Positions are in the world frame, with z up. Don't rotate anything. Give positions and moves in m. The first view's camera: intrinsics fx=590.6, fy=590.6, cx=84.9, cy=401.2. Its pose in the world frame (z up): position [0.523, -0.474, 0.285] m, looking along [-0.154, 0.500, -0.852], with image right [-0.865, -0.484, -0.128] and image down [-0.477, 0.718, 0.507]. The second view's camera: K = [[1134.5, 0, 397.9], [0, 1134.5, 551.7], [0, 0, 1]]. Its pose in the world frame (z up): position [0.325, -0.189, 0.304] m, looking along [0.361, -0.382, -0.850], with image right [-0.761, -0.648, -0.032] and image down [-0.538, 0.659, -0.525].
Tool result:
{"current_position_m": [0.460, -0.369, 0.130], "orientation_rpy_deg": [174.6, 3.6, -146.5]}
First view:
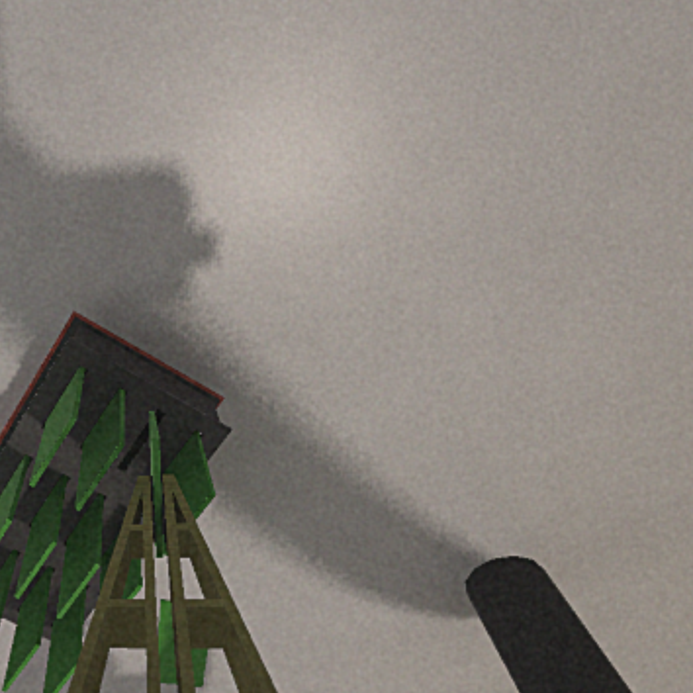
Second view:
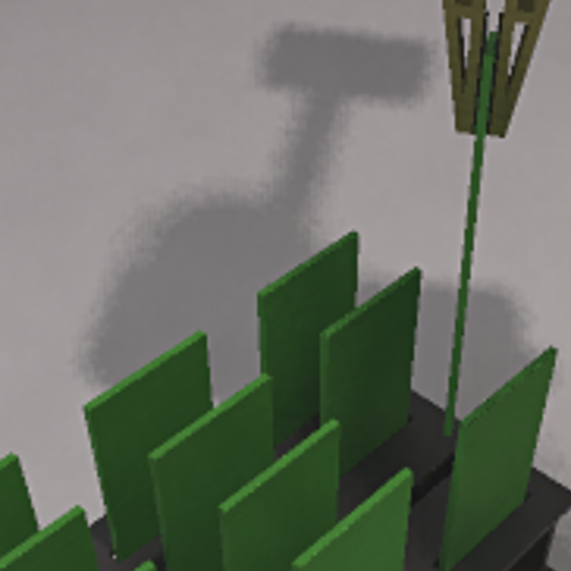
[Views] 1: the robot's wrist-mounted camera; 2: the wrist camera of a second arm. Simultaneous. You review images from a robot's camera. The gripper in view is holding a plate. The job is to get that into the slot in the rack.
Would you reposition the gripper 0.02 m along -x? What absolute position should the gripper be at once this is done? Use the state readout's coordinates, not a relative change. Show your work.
Now at [0.460, -0.369, 0.130]
Move by [-0.020, 0.000, 0.000]
x: 0.460 - 0.020 = 0.440
y: -0.369 + 0.000 = -0.369
z: 0.130 + 0.000 = 0.130
Answer: [0.440, -0.369, 0.130]
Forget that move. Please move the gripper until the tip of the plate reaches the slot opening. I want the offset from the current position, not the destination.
[0.000, 0.013, -0.023]
